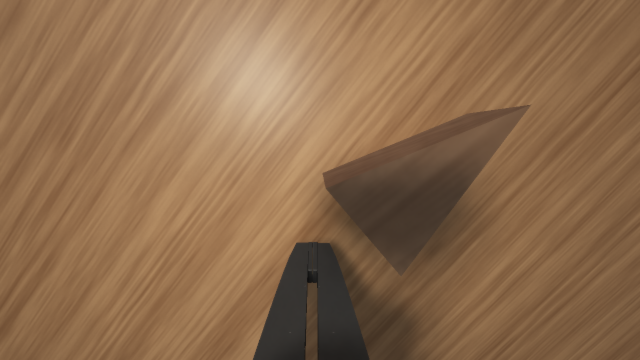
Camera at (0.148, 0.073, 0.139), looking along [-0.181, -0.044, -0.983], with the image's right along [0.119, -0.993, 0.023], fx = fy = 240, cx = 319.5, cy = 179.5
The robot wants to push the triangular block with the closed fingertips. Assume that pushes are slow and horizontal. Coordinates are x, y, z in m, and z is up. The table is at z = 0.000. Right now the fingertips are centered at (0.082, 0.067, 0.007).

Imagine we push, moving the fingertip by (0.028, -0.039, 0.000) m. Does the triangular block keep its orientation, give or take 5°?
No.
